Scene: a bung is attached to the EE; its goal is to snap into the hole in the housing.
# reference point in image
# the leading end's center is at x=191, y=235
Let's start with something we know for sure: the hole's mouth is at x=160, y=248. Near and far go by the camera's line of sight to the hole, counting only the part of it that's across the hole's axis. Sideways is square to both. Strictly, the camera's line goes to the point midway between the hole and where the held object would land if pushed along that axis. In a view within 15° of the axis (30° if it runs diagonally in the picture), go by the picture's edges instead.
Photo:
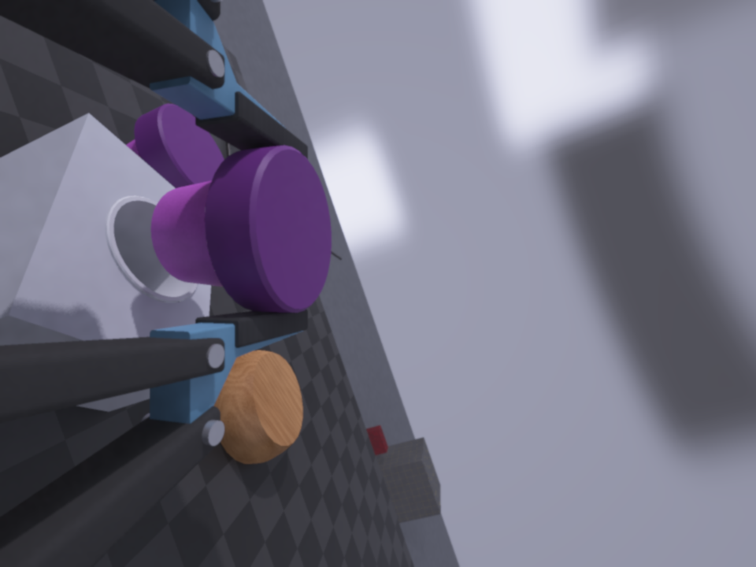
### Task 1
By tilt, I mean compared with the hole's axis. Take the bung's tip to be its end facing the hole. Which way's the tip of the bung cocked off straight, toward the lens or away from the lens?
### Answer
Away

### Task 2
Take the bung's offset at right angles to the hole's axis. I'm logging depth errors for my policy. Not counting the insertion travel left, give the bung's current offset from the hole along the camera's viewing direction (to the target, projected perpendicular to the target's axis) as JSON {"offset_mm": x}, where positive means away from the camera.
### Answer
{"offset_mm": -5.6}

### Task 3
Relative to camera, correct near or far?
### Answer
Far

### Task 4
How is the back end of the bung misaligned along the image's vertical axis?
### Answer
Tilted down

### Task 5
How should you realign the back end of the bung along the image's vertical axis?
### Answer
Tilt it up

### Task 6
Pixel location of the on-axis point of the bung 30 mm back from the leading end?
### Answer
x=280, y=232

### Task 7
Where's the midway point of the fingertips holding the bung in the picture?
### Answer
x=290, y=238

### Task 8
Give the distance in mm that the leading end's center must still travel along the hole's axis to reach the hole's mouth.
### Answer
15.4 mm

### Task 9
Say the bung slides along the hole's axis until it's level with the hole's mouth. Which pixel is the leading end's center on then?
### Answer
x=149, y=253
